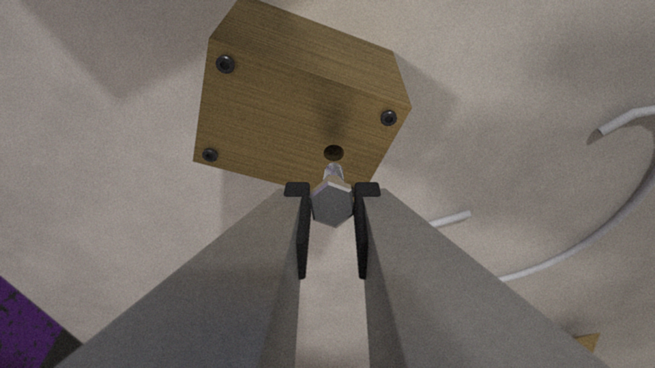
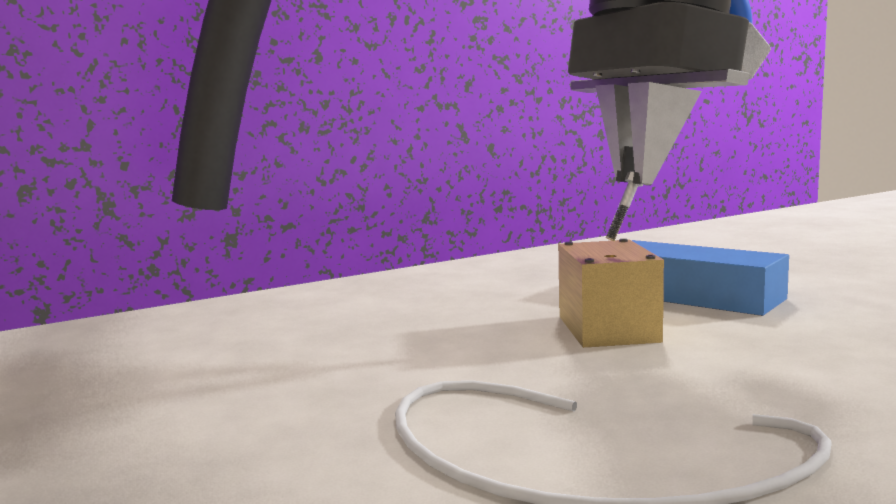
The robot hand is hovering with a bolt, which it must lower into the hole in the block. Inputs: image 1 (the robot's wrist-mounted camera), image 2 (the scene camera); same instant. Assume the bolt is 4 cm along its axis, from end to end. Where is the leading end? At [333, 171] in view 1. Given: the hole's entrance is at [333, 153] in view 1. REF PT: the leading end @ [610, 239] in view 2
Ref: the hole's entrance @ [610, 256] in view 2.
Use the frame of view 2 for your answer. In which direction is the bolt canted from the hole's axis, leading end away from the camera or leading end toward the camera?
toward
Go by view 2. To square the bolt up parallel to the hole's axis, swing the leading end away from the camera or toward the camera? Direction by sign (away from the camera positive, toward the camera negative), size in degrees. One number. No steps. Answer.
18
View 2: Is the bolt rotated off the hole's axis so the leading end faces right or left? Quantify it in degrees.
left, 22°
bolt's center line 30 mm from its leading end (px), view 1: [332, 194]
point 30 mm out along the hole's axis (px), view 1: [334, 216]
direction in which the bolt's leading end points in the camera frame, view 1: [0.01, -0.22, 0.97]
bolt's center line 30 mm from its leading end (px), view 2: [630, 190]
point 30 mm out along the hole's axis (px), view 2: [610, 203]
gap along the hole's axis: 9.6 mm
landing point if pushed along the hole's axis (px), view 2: [610, 256]
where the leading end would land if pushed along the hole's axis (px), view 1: [333, 153]
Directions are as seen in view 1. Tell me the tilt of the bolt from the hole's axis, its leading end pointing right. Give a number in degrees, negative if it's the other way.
1
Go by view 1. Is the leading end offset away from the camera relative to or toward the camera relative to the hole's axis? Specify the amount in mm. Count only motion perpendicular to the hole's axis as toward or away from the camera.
away, 0.2 mm
